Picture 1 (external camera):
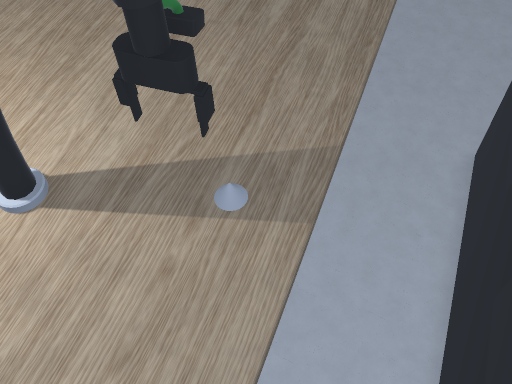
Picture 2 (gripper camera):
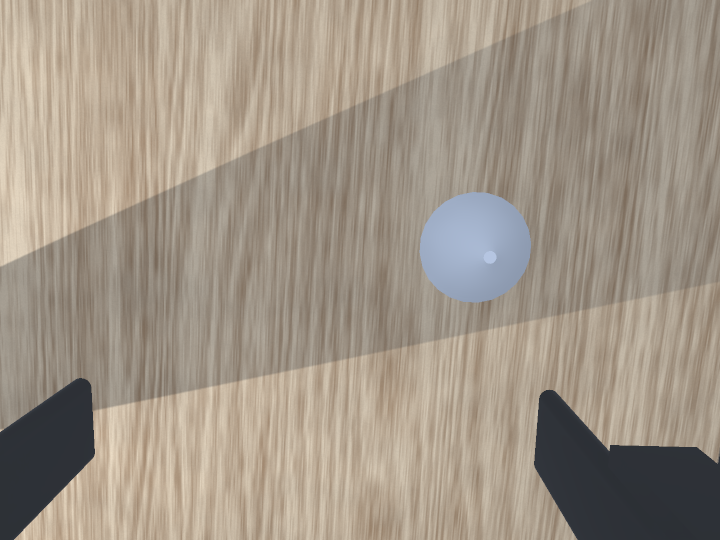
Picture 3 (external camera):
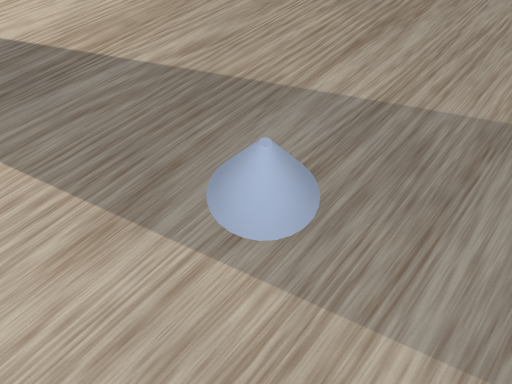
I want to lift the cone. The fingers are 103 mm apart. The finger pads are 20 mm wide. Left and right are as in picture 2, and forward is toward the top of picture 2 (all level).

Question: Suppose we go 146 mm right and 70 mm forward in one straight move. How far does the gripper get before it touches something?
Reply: All the way
